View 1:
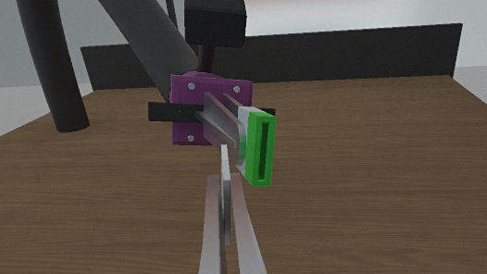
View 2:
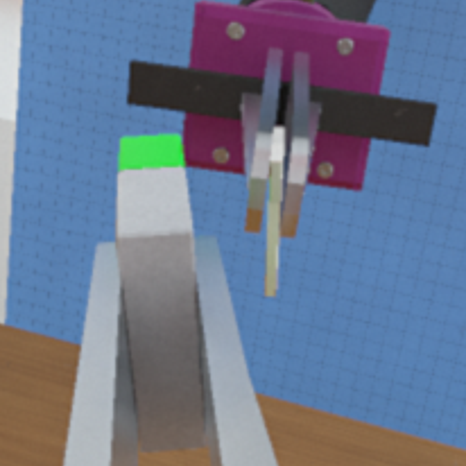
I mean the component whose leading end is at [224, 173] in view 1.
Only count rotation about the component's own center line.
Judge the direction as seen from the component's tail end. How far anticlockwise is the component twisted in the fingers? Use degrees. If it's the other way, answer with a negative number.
-5
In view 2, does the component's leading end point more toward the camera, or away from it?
Toward
